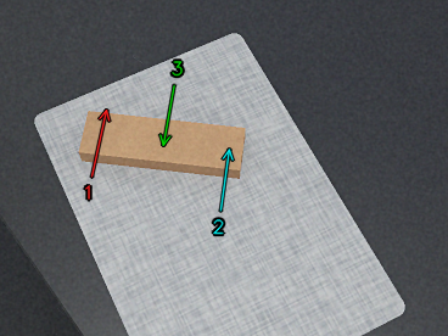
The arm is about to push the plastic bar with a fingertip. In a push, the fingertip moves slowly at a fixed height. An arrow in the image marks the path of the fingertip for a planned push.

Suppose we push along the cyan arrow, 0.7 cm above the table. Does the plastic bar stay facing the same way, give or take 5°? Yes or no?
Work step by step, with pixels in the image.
The push goes from [220, 210] to [229, 149].
In the image, it goes mostly up.
The center of mass is at [163, 144].
The push's line passes right of the center of mass.
Pushing up, right of the center of mass, turns it counterclockwise.
Answer: No
